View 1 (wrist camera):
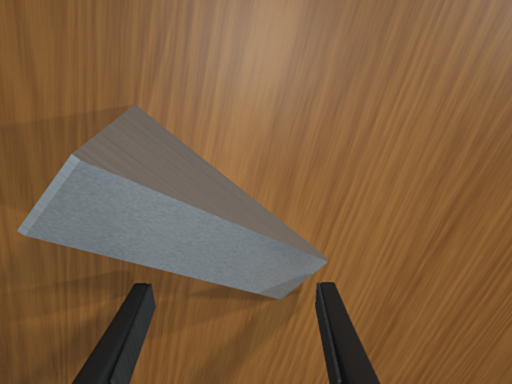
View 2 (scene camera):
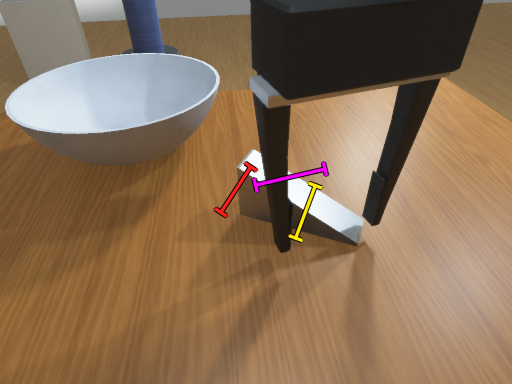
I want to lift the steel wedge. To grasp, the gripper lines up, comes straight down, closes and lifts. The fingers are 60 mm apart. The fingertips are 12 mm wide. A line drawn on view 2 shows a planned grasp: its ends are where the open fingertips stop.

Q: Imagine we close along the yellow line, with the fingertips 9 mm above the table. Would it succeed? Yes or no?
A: Yes
